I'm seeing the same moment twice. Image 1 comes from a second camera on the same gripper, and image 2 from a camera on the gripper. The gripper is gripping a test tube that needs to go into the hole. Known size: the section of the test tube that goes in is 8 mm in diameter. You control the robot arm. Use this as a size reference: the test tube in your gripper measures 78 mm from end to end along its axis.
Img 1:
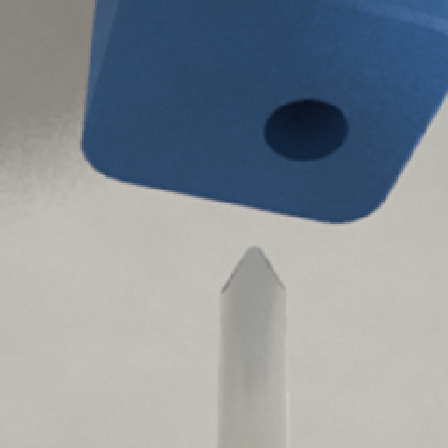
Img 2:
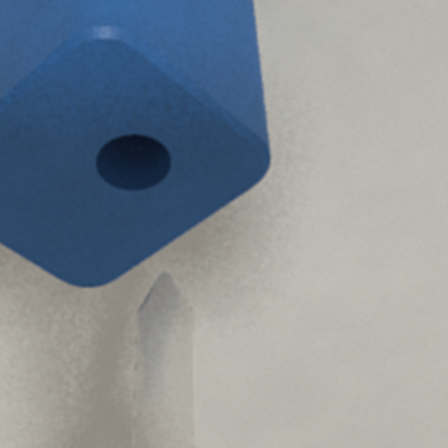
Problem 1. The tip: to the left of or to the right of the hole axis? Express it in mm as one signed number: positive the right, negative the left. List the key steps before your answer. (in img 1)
Tip at (254, 252), hole at (306, 130)
Gap along the axis ≈ 12.6 mm
Pushed straight in, it lands at (253, 179)
Its miss has a component of 53.5 px to the left
Scale that way ≈ 7.85 px/mm
Offset = 53.5 / 7.85 = 6.8 mm
=> -6.8
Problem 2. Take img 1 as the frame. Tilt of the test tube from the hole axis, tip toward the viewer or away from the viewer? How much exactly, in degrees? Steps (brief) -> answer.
If it were straight, the test tube would be seen about 49° from end-on
It's seen about 48° from end-on
Its rear end leans 49 - 48 = 1° toward the viewer, so its tip points away from the viewer
=> Away, 1 degree
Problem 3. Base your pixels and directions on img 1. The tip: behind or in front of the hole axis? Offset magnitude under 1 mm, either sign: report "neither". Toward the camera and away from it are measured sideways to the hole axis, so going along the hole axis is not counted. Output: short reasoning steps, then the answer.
Img 1: tip at (254, 252), hole at (306, 130)
Img 2: tip at (165, 277), hole at (133, 163)
Let g be the gap along the axis, d the offset away from img 1's camera, and s the offset to the right in img 1
s ≈ -6.8 mm
In img 1 it looks 14.5 mm out along the axis: 0.69 g + 0.72 d + 0.02 s = 14.5
In img 2 it looks 4.4 mm across the axis (right is positive): 0.9 d + 0.44 s = 4.4
Solving: g = 12.6 mm, d = 8.2 mm
=> Behind
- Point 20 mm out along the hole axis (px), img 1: (311, 252)
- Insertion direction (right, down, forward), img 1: [0.03, -0.82, 0.57]
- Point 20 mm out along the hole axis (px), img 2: (134, 272)
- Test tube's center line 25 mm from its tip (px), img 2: (164, 426)
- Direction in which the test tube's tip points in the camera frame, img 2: [0.04, -0.83, 0.56]
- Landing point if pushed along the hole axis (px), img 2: (163, 211)
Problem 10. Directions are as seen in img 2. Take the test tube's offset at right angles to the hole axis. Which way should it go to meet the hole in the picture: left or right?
Left
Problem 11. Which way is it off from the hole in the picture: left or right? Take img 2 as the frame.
Right
